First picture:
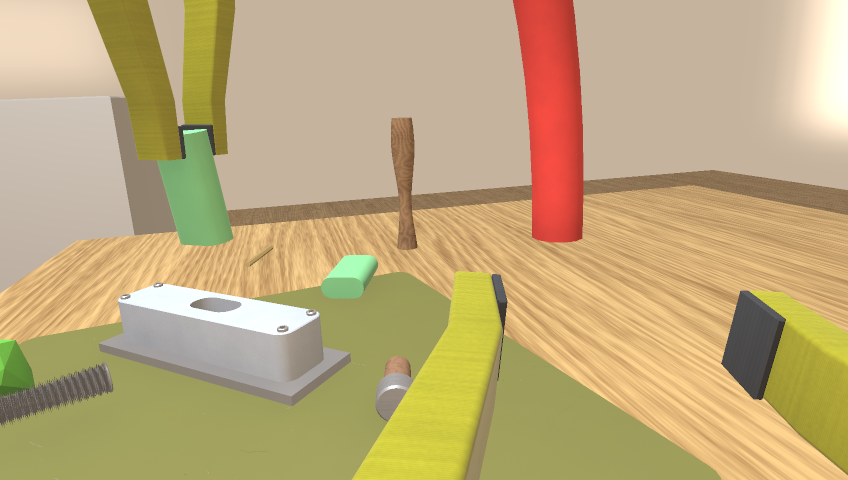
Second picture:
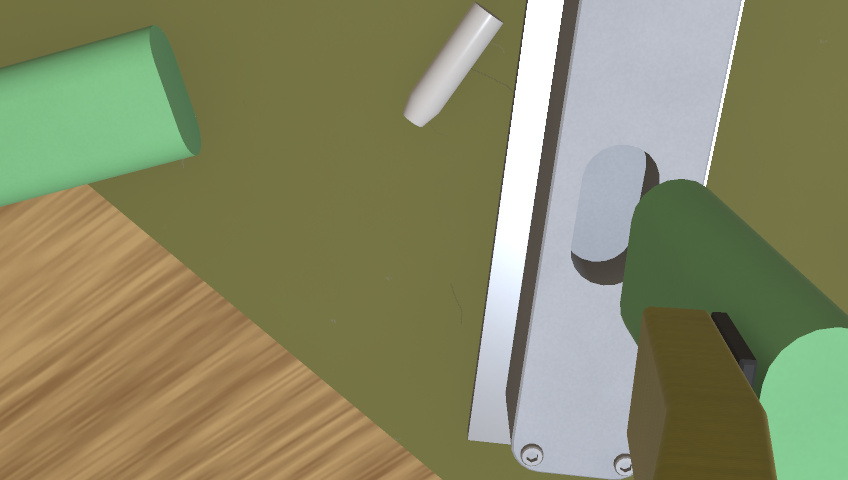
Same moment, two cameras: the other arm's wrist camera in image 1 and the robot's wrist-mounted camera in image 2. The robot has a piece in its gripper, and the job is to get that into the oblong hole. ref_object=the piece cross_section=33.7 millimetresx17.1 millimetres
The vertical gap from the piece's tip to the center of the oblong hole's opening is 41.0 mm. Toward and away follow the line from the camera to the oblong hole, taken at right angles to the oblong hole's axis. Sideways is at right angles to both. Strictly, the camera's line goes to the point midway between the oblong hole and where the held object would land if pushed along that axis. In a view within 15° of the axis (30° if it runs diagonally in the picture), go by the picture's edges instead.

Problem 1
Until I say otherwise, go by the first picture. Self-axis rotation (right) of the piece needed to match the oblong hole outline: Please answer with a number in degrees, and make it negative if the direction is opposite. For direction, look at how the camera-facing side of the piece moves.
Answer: -3
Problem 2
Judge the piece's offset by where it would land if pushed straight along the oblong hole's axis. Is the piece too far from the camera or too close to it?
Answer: Too close to the camera, by 5.3 mm.
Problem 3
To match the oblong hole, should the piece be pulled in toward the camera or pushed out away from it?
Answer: Pushed out
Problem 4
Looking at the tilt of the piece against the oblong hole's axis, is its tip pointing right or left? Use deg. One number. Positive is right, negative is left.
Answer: +6
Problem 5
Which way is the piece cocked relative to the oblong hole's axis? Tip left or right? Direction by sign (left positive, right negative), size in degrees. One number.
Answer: -6
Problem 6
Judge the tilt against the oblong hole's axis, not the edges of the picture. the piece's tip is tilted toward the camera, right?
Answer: no
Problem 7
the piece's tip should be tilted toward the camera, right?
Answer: yes
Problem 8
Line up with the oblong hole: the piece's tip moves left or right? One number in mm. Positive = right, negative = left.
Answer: -0.2
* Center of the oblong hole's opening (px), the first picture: (215, 304)
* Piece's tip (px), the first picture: (207, 240)
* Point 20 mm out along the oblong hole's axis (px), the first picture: (211, 272)
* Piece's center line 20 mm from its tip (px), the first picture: (198, 206)
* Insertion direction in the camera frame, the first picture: [0.04, 0.97, 0.25]
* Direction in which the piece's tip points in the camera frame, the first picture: [0.12, 0.94, 0.33]
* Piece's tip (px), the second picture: (669, 262)
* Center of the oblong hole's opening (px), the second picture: (614, 216)
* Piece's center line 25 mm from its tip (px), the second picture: (716, 320)
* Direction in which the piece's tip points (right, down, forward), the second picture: [-0.08, -0.37, 0.93]
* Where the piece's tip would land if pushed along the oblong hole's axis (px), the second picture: (631, 201)
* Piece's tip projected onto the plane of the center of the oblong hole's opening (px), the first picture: (216, 307)
